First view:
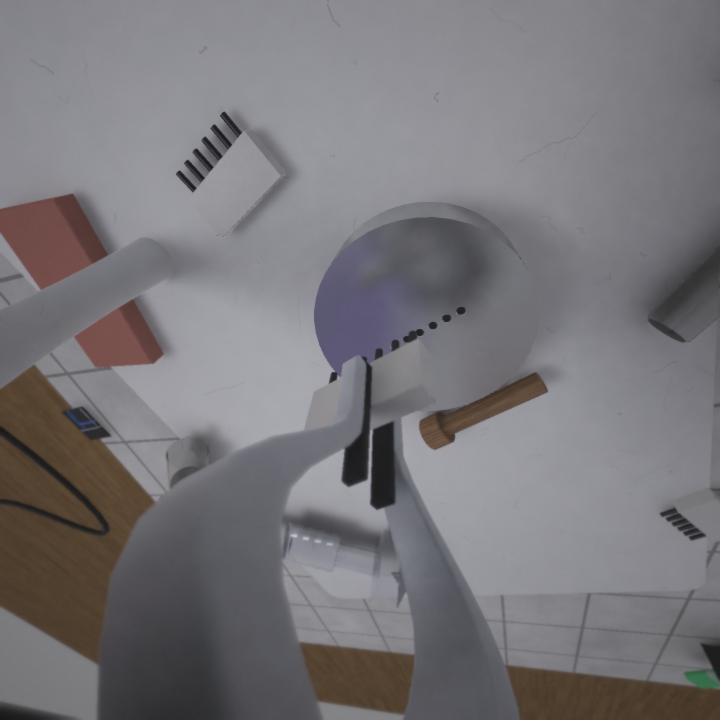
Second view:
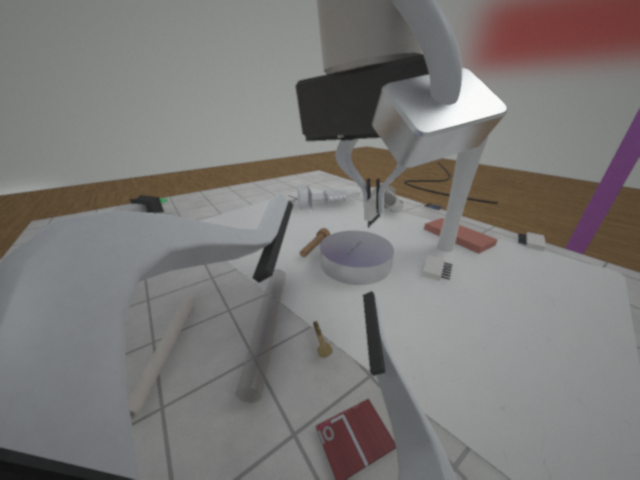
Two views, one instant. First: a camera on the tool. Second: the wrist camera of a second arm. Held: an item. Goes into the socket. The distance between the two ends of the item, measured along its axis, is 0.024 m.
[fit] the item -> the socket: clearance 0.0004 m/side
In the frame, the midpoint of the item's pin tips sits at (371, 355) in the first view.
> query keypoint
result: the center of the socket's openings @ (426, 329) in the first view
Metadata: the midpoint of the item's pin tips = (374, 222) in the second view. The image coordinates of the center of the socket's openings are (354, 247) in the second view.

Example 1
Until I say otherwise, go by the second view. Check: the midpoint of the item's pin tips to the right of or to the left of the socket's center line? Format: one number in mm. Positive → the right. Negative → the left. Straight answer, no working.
+16.5
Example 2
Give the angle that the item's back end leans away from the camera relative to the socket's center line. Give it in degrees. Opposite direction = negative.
0
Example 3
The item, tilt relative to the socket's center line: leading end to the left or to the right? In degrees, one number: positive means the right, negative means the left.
+5
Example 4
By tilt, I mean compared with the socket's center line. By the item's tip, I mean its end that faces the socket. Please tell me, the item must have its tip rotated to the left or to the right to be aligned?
To the left.
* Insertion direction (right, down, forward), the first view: [0.16, -0.57, 0.81]
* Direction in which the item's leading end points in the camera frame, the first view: [0.09, -0.61, 0.79]
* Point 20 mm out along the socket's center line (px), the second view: (355, 229)
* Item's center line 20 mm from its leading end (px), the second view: (374, 201)
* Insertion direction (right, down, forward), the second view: [0.01, 0.88, 0.48]
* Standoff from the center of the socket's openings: 27.9 mm
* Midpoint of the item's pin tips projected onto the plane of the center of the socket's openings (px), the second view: (371, 247)
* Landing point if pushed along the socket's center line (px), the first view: (382, 307)
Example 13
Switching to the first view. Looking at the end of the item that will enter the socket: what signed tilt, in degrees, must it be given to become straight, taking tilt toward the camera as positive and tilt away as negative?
-2°
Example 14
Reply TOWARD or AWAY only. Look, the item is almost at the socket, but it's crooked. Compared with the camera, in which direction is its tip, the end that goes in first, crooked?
TOWARD
